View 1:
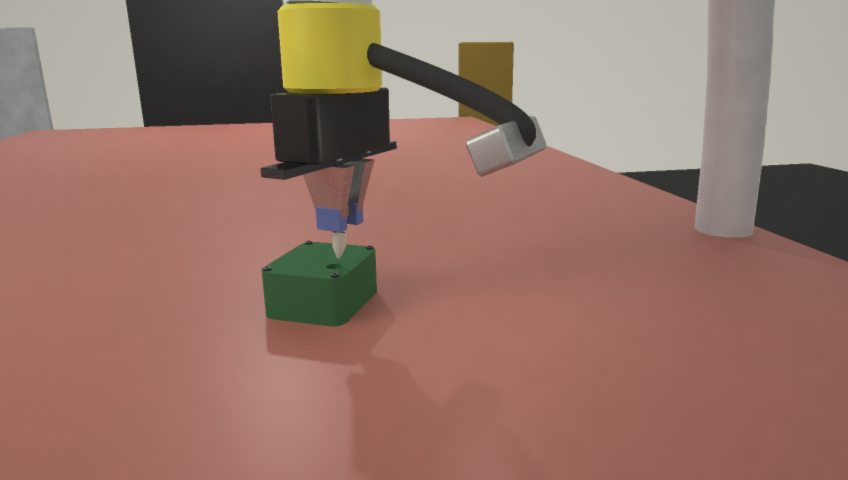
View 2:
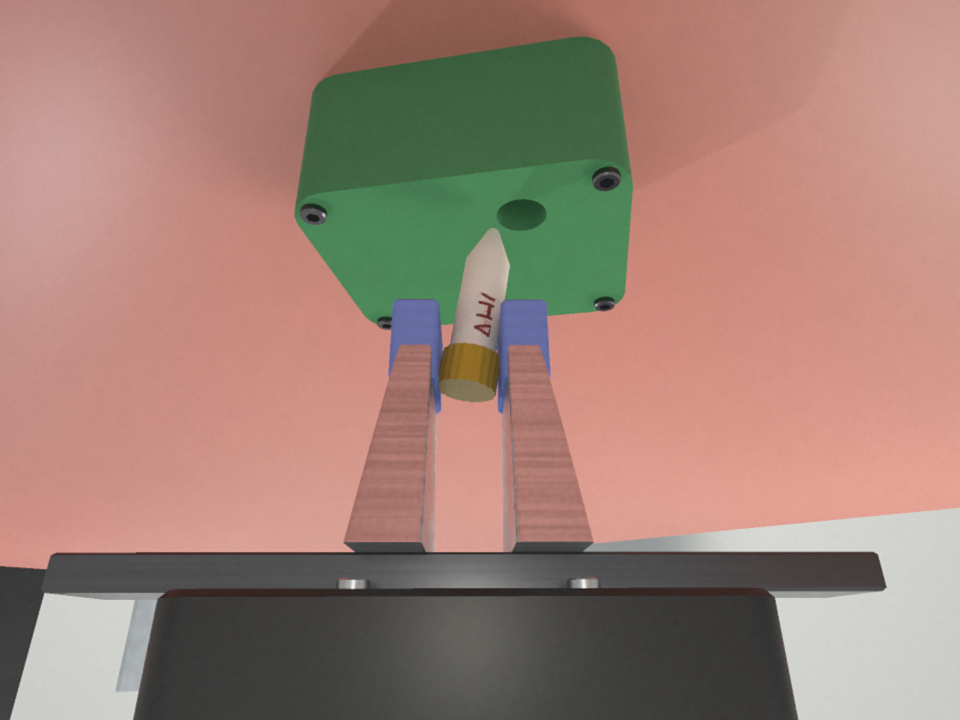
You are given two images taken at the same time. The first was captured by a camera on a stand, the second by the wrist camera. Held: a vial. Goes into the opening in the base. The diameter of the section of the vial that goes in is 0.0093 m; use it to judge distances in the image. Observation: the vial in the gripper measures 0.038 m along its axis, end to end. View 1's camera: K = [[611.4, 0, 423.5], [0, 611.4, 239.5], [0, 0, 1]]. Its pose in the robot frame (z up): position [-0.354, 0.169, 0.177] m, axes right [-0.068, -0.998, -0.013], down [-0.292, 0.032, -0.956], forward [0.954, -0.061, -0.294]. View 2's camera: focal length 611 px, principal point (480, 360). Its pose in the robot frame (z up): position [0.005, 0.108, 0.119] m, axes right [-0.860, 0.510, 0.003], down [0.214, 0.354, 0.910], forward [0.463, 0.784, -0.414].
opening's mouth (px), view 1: (333, 266)
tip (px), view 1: (338, 258)
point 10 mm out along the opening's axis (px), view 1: (333, 252)
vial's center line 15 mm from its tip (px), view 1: (339, 237)
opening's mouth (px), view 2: (521, 215)
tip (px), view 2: (493, 231)
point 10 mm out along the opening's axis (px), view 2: (522, 253)
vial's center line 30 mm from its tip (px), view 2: (471, 355)
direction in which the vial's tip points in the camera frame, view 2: [0.15, -0.90, 0.41]
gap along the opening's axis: 4 mm
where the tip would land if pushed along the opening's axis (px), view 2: (493, 215)
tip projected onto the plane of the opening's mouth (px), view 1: (339, 263)
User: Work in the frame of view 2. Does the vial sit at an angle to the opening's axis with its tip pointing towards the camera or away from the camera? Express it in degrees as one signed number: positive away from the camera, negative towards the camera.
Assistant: +1
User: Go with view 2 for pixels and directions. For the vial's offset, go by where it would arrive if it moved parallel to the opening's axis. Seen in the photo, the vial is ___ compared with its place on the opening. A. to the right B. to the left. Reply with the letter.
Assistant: B
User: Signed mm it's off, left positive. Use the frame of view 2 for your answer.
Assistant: 6 mm
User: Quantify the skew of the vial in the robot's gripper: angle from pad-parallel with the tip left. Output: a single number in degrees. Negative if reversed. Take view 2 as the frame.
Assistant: -9
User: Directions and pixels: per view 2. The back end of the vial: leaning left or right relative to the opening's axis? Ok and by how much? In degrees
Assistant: left, 9°
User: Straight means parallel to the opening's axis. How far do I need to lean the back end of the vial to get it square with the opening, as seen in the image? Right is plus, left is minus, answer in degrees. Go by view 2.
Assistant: 9°
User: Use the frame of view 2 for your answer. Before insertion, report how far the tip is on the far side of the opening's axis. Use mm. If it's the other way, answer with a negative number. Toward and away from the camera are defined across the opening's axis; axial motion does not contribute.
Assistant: 0
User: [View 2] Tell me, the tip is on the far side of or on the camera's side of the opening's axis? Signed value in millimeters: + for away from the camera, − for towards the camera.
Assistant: 0
